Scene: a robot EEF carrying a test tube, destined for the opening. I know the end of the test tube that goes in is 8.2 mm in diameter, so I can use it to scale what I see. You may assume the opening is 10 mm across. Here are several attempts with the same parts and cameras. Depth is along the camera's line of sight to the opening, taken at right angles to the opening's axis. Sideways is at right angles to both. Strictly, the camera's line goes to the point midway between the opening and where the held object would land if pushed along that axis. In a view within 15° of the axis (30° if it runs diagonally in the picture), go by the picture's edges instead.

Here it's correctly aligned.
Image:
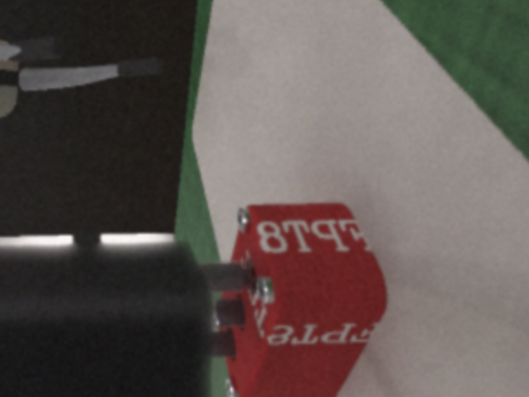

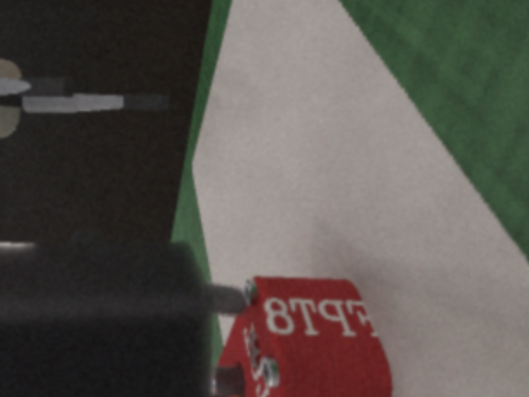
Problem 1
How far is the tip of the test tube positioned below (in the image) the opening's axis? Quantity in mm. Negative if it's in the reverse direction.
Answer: -11.6
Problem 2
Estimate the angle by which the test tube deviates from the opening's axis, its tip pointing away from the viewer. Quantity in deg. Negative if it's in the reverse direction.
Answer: 3.2
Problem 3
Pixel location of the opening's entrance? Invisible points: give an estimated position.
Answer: (254, 350)
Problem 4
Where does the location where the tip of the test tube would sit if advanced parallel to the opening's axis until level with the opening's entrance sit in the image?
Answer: (256, 303)
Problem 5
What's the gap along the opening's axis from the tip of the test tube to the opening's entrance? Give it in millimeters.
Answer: 2.3 mm

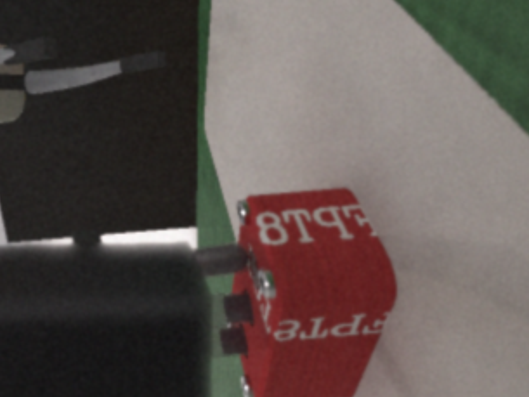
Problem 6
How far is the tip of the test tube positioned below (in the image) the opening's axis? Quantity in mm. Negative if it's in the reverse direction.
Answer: -3.7
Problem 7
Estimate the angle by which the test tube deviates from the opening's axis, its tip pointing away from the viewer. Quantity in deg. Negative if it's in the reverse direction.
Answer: -4.5
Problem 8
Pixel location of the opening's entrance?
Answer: (254, 270)
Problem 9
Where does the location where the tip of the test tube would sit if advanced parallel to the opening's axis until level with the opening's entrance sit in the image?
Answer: (251, 255)
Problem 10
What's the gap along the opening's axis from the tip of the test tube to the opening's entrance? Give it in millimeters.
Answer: 0.2 mm

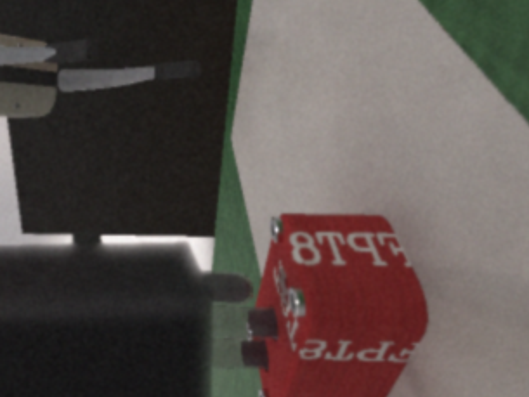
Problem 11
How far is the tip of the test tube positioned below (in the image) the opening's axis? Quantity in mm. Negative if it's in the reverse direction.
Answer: 0.7
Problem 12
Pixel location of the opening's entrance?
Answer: (283, 287)
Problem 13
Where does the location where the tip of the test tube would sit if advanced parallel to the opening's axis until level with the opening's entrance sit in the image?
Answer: (285, 290)
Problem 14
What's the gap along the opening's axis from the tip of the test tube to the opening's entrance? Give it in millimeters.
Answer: 8.8 mm

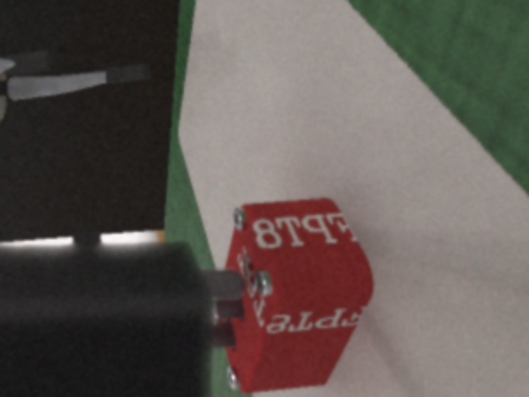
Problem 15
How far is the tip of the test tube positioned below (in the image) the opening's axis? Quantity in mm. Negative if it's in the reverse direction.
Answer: 3.4
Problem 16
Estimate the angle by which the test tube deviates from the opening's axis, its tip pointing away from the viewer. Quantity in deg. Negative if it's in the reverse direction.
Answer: 5.7
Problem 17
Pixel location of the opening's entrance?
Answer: (248, 270)
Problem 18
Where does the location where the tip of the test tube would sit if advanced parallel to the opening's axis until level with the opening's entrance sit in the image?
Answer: (256, 282)
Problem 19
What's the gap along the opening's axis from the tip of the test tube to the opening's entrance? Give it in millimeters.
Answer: 3.1 mm

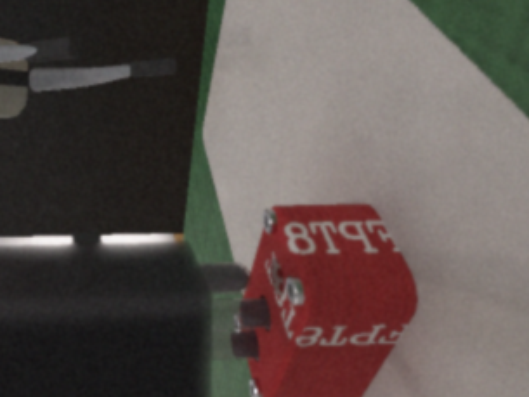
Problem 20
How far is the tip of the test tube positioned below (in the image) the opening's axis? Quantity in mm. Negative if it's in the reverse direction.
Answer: -0.2
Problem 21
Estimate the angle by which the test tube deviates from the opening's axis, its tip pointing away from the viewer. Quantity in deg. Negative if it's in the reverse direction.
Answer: -0.4
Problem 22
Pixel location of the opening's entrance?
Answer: (277, 277)
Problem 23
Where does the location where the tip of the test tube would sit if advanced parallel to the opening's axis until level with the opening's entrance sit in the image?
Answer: (276, 276)
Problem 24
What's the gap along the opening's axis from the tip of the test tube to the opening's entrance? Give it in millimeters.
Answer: 7.6 mm

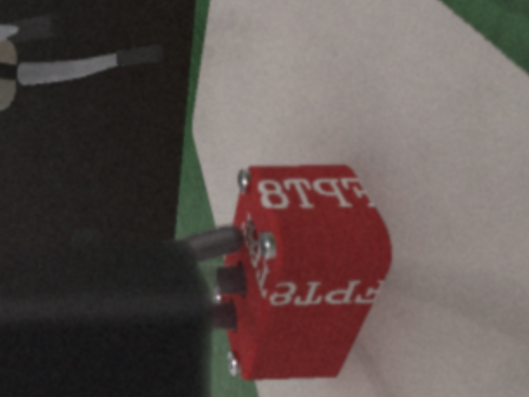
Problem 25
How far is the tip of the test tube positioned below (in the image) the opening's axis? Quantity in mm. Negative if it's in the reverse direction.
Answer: -1.0
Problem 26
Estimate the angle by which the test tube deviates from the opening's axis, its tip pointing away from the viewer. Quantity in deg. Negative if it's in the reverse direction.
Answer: -7.2
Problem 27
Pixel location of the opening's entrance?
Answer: (252, 238)
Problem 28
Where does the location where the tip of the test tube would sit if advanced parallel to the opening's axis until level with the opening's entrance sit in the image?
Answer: (249, 234)
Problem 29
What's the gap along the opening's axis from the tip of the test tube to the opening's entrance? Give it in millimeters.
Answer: 1.2 mm

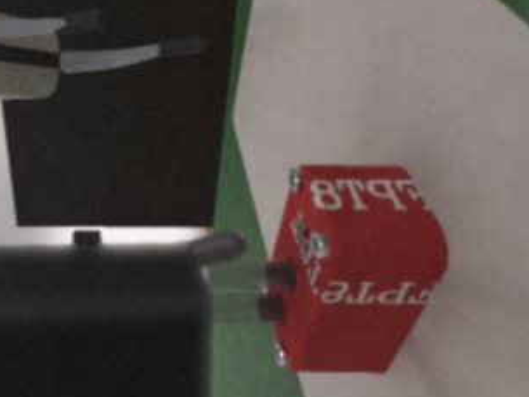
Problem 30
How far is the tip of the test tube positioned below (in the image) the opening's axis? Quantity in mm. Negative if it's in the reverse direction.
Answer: 1.6
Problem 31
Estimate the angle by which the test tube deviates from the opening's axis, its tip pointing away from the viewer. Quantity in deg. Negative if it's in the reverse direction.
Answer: -9.9
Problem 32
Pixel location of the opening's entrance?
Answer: (303, 236)
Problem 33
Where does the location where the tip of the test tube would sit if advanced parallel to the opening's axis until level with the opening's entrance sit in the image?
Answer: (310, 242)
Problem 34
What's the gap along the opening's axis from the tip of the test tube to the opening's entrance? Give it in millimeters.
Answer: 17.1 mm
